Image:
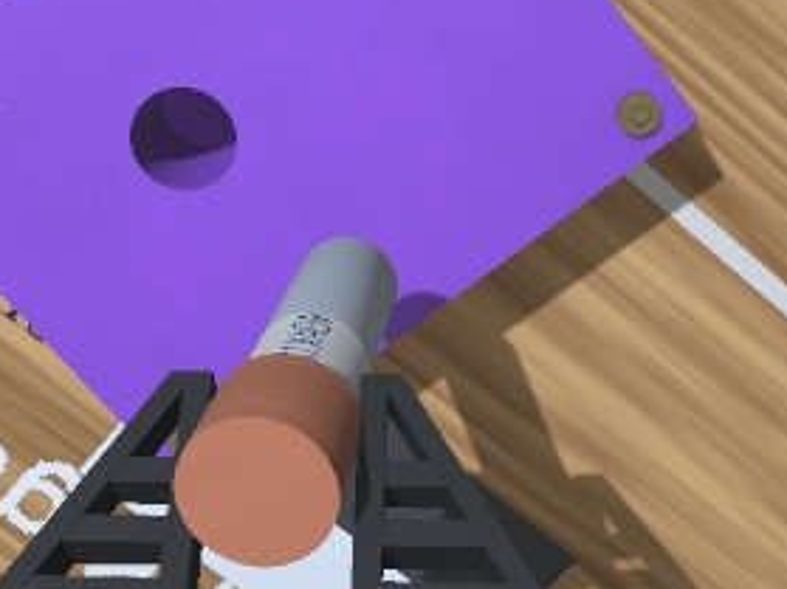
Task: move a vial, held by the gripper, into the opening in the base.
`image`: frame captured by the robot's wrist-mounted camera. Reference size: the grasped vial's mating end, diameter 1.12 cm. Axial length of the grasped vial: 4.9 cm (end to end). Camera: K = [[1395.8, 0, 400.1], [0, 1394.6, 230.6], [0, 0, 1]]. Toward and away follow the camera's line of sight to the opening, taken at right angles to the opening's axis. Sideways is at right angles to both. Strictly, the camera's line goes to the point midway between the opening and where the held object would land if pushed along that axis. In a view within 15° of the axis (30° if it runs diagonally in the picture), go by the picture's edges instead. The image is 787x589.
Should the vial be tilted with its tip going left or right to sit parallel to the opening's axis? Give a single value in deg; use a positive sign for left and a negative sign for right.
+5

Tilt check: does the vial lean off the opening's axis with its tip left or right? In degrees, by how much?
right, 5 degrees

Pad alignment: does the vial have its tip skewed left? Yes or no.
no

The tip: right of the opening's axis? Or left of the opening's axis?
right

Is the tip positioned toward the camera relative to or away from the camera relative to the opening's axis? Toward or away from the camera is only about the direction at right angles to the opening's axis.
away
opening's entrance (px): [183, 139]
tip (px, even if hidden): [349, 281]
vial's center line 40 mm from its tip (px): [277, 444]
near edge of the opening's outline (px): [200, 90]
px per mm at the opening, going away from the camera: 7.5
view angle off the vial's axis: 22 degrees
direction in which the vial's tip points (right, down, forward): [0.12, -0.31, 0.94]
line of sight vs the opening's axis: 18 degrees
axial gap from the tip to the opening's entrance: 24.7 mm
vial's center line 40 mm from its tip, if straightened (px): [322, 448]
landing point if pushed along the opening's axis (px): [360, 213]
